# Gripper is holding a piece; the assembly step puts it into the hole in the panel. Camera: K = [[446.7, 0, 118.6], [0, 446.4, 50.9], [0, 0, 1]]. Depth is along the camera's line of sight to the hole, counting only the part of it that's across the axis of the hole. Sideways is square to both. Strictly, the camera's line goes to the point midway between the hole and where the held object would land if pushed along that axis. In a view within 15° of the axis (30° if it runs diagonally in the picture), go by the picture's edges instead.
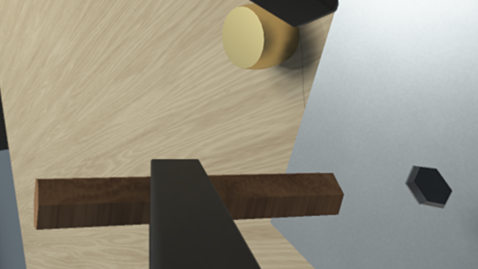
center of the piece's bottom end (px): (327,192)
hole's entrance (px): (427,187)
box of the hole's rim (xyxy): [406, 166, 450, 208]
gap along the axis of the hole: 34 mm
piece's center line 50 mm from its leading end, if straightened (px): (138,248)
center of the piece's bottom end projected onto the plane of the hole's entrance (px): (419,165)

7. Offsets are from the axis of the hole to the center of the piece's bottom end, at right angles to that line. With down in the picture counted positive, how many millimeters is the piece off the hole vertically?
-5 mm

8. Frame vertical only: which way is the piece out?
Toward the top

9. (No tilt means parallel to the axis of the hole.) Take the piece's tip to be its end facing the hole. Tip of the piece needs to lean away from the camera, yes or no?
Yes

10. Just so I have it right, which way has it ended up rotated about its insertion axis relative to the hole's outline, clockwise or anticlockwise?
Anticlockwise

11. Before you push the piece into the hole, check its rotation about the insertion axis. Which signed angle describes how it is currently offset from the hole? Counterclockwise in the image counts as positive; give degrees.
+8°
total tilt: 13°
